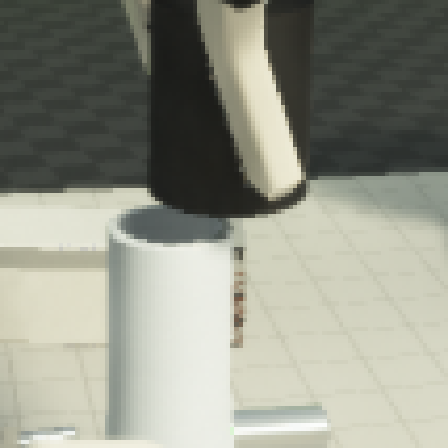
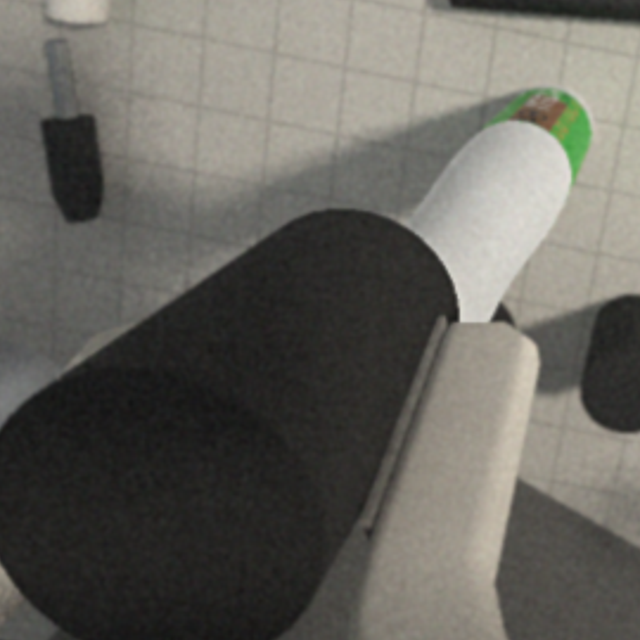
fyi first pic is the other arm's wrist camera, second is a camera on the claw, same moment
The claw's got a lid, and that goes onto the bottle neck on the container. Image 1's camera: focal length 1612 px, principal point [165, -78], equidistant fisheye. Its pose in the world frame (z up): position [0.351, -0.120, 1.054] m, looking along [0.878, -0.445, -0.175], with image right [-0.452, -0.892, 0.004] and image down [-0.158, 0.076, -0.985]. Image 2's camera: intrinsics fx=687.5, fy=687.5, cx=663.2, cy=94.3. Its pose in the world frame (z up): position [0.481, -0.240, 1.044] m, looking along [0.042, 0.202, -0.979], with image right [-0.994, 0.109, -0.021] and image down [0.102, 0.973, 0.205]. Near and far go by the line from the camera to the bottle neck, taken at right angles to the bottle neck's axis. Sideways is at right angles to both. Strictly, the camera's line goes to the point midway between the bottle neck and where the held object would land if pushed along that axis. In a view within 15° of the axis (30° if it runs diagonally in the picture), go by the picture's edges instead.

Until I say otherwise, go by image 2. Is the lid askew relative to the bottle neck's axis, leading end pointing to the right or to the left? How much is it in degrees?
0°

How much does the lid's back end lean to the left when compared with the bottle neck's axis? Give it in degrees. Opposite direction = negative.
0

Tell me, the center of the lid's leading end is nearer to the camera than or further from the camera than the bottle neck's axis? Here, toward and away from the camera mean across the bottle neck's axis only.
Nearer

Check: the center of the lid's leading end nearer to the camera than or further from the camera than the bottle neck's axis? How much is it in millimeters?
5.7 mm nearer
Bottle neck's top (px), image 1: [169, 225]
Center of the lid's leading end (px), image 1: [227, 190]
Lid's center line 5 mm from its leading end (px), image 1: [228, 152]
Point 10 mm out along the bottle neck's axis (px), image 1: [170, 146]
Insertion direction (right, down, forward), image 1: [0.00, 0.98, 0.18]
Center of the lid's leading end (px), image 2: [353, 309]
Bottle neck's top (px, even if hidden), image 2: [379, 362]
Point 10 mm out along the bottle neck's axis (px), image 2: [329, 432]
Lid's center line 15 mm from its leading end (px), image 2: [253, 417]
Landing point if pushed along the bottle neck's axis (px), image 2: [370, 291]
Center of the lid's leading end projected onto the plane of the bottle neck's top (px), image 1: [226, 216]
